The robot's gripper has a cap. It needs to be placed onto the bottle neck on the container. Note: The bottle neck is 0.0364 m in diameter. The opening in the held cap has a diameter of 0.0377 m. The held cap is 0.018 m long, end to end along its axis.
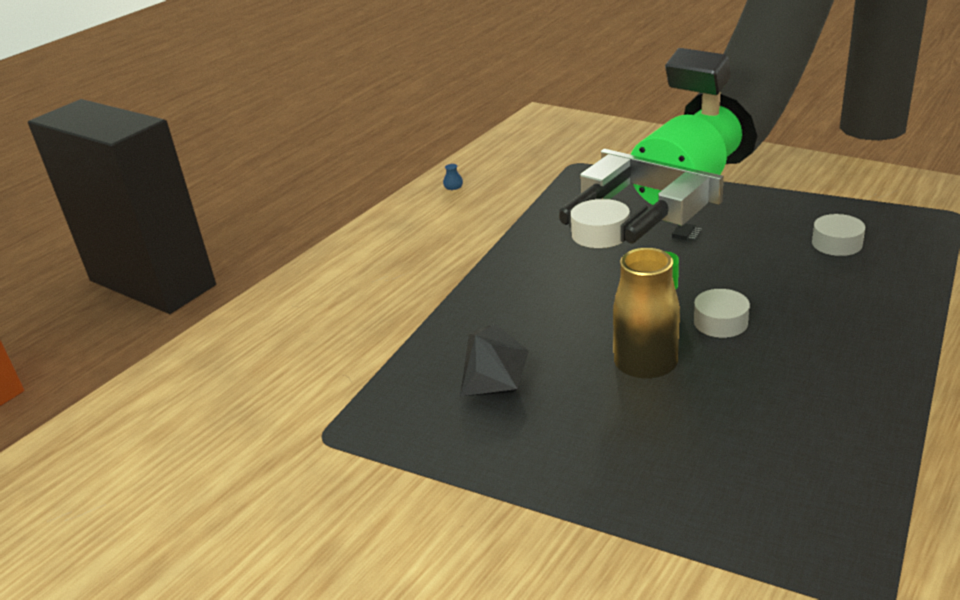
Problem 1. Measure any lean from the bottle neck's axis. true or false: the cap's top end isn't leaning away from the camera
false

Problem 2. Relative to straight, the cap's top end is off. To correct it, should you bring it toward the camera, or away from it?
toward

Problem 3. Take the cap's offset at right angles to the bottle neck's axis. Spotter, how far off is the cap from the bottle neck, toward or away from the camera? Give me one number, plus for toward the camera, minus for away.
-19.8 mm

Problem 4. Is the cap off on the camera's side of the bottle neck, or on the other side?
the other side

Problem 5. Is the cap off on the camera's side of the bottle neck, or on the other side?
the other side

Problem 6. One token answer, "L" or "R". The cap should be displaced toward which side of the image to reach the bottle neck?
R

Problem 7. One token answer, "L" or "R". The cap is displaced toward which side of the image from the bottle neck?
L

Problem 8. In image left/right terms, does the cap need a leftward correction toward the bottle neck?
No
